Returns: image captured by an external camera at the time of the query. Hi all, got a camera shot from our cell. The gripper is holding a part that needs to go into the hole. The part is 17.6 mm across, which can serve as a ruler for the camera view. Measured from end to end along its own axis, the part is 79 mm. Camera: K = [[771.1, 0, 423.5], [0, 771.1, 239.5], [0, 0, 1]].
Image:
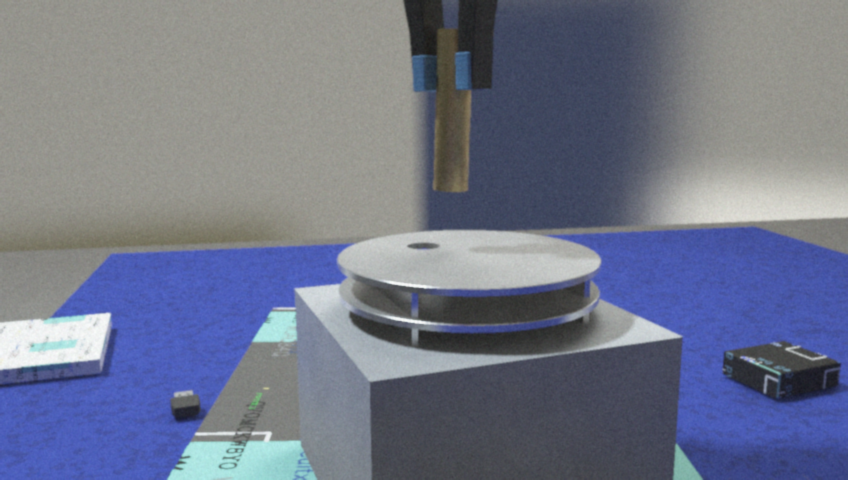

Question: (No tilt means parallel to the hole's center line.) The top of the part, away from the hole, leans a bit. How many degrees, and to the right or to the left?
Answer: 2° to the right

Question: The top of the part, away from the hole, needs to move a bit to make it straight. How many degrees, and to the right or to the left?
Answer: 2° to the left

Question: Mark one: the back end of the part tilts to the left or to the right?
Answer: right

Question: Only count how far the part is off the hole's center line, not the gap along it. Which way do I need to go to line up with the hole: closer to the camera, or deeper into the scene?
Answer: Deeper into the scene.

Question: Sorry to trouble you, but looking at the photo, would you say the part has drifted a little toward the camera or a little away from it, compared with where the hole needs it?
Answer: toward

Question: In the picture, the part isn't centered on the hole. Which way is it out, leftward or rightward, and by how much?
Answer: Rightward, 14.2 mm

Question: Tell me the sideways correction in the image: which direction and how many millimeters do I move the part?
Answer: Left, 14.2 mm
